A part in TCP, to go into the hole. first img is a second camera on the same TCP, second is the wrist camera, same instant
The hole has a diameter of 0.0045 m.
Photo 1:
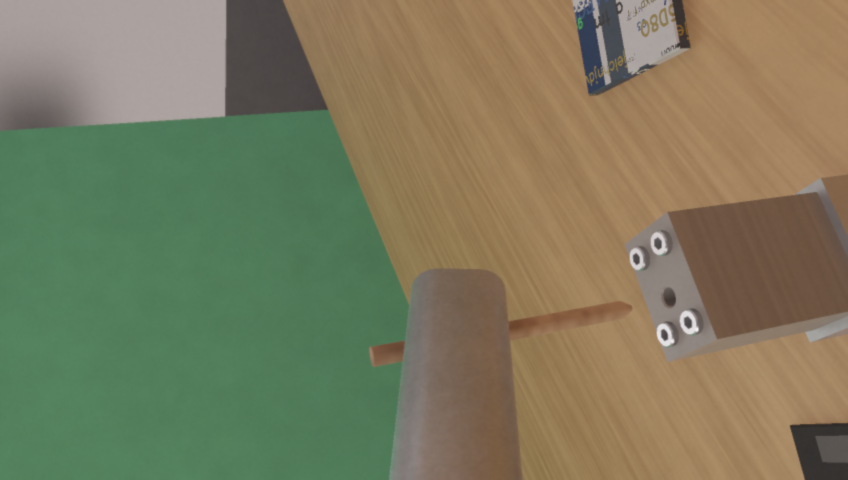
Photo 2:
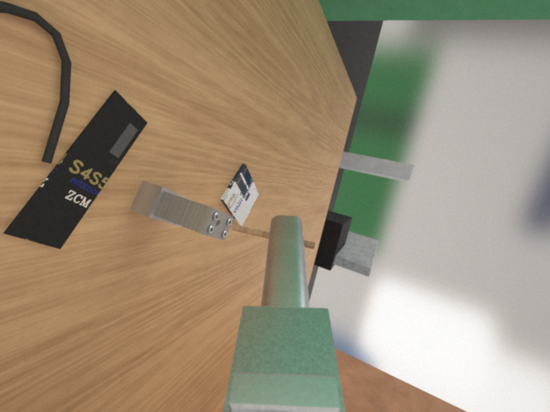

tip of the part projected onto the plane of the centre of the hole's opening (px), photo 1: [667, 301]
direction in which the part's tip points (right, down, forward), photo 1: [0.95, -0.14, 0.26]
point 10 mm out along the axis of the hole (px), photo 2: [230, 227]
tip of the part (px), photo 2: [229, 226]
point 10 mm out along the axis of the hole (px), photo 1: [631, 303]
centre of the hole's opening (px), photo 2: [218, 223]
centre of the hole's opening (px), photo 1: [668, 297]
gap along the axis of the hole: 9.9 mm
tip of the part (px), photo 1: [631, 307]

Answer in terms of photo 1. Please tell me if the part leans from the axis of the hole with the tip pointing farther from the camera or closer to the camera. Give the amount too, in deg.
closer, 6 degrees

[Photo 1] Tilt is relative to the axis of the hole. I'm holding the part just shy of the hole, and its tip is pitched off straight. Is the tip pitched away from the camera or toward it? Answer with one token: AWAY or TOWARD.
TOWARD
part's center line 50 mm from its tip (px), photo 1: [414, 348]
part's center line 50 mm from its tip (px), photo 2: [300, 242]
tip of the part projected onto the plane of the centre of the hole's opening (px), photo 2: [218, 222]

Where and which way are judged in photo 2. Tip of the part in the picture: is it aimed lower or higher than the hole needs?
lower

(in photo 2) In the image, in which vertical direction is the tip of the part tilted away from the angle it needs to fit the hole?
Down
